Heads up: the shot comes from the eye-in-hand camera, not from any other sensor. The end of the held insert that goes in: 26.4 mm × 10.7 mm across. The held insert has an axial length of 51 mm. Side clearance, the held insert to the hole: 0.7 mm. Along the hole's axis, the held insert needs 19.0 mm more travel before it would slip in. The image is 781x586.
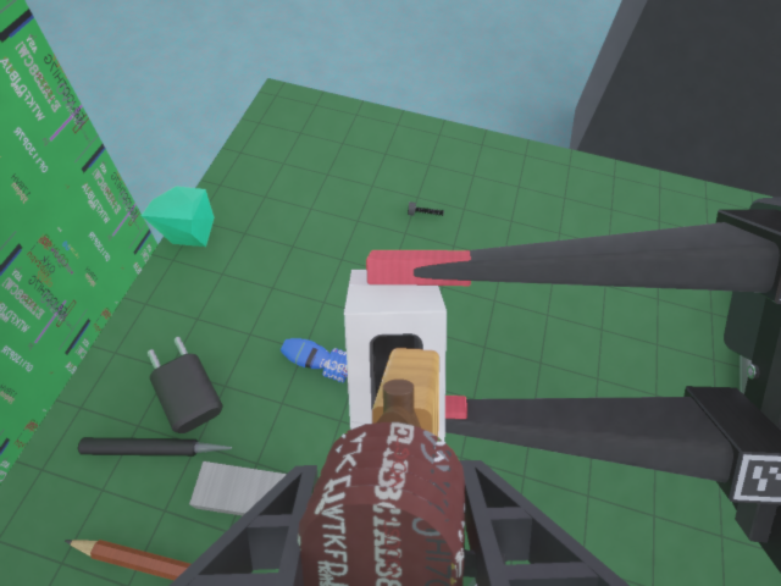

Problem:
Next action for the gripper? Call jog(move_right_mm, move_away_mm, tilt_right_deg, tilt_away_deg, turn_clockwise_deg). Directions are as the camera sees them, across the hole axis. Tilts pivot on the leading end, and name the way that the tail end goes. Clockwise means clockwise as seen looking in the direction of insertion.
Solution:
jog(-4.4, 6.5, 10, 0, 0)

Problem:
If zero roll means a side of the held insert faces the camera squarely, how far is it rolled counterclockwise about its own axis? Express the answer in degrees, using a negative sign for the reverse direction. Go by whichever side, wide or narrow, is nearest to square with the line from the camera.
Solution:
+10
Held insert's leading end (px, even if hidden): [416, 399]
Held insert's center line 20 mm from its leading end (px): [405, 453]
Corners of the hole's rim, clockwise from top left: [372, 338], [419, 336], [419, 429], [375, 430]
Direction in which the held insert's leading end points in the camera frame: [0.15, -0.33, 0.93]
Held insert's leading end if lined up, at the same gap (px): [399, 425]
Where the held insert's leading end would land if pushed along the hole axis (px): [411, 361]
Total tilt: 10°
